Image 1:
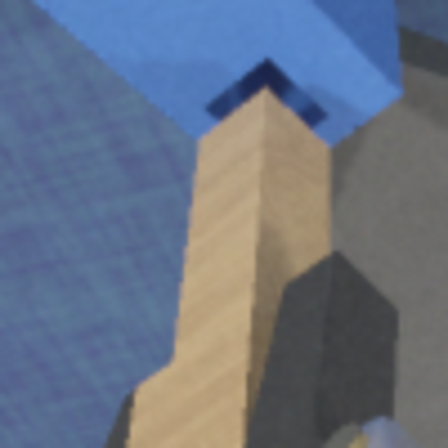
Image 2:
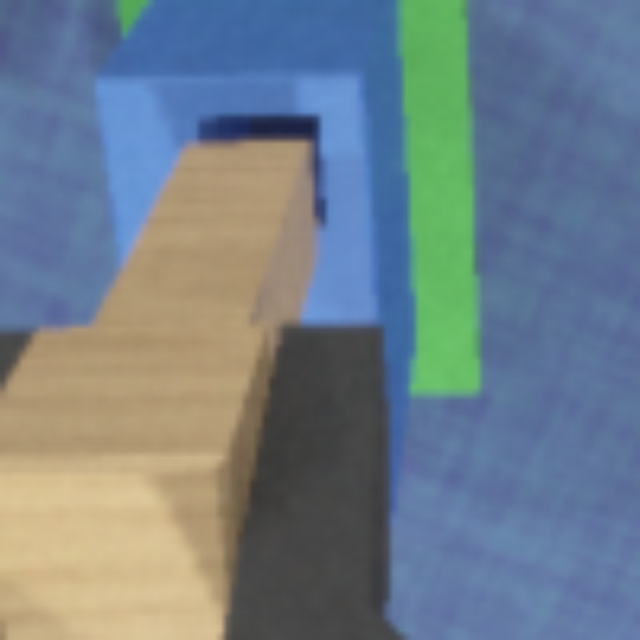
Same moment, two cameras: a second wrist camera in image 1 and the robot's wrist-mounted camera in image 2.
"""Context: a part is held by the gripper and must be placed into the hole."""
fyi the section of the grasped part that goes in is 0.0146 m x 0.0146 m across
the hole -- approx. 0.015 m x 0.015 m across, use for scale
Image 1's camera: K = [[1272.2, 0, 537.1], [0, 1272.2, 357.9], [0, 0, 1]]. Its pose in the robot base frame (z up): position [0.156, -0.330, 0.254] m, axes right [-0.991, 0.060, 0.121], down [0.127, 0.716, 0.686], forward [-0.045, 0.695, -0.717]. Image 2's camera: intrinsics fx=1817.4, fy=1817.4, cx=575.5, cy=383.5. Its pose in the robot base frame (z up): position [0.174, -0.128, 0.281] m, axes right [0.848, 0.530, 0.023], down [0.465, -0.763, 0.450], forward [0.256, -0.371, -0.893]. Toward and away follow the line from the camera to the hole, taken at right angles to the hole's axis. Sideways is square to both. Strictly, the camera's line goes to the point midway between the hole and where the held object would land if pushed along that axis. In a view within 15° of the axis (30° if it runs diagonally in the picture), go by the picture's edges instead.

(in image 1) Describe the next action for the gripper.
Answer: It's lined up and straight, so push it straight in.
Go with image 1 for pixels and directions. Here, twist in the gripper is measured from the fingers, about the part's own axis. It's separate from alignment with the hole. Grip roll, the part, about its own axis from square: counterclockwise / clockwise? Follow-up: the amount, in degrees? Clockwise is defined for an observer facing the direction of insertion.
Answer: 0°
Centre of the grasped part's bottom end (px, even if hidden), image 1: (265, 139)
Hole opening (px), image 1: (266, 112)
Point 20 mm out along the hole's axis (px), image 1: (262, 181)
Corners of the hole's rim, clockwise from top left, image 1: (202, 107), (267, 56), (330, 116), (266, 163)
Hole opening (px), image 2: (262, 173)
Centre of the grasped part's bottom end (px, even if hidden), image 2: (254, 197)
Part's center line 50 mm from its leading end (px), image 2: (182, 383)
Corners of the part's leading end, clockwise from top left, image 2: (196, 148), (302, 146), (310, 244), (207, 246)
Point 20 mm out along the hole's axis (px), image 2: (239, 233)
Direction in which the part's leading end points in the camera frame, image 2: [-0.02, -0.45, 0.89]
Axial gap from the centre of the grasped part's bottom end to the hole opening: 8 mm
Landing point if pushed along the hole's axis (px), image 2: (263, 173)
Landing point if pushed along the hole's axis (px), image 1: (266, 112)
